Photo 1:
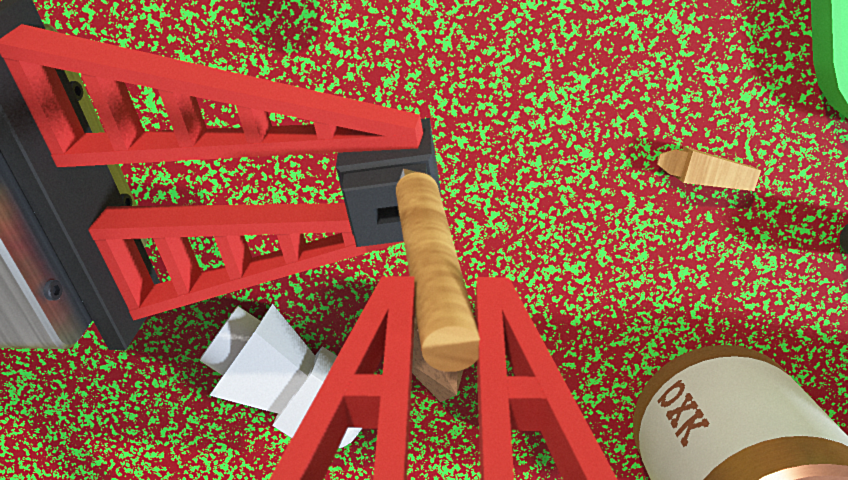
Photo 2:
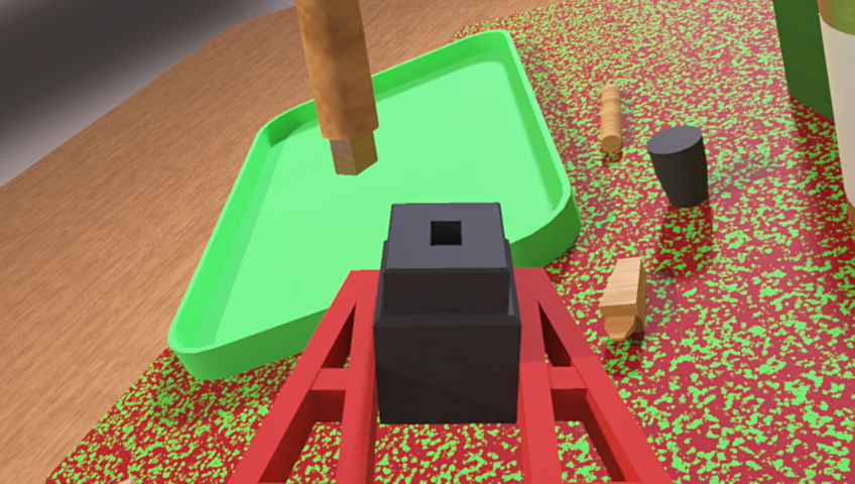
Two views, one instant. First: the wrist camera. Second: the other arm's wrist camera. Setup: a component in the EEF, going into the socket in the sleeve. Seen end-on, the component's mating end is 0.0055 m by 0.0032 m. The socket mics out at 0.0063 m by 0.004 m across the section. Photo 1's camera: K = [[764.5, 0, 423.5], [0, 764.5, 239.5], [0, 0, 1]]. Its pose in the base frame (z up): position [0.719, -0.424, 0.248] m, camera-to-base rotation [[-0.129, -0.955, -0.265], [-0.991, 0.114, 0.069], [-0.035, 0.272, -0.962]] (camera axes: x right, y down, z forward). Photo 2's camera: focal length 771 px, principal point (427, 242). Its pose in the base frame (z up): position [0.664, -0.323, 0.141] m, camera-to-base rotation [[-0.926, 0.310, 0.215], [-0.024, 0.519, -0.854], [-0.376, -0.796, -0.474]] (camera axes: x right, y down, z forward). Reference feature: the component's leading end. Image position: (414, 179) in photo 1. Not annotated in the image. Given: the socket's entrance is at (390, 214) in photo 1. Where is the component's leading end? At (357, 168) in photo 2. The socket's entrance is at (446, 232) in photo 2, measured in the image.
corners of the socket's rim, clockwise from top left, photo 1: (373, 208), (403, 204), (406, 220), (377, 224)
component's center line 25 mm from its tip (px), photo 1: (428, 243)
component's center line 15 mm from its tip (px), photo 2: (336, 53)
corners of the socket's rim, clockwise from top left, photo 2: (430, 220), (461, 220), (462, 245), (430, 245)
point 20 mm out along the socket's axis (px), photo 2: (444, 80)
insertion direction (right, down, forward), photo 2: [0.02, 0.86, 0.51]
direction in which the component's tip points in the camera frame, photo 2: [0.13, 0.90, 0.42]
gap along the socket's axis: 6.0 mm
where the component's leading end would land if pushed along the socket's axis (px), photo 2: (360, 208)
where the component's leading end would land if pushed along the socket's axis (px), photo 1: (414, 163)

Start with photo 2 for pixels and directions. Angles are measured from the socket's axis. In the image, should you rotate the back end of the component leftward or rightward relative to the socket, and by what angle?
Rightward, 6°

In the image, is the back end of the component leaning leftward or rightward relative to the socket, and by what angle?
Leftward, 6°

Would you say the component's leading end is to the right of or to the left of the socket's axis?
left

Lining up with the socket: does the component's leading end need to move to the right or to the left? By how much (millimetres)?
11.1 mm right

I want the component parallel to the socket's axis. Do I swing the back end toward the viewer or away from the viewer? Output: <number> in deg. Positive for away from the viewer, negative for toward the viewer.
-6

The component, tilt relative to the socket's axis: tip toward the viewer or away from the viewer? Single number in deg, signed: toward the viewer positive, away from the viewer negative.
6

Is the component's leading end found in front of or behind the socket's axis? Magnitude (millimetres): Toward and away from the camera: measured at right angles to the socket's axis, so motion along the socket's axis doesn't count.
7.5 mm behind

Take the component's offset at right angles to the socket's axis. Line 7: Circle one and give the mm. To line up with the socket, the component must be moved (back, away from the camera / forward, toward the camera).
Forward, toward the camera, 7.5 mm

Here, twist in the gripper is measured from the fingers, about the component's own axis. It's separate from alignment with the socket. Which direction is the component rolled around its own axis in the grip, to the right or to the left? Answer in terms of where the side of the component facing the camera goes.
left

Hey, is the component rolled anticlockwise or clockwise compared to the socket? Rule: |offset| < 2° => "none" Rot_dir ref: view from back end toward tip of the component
clockwise
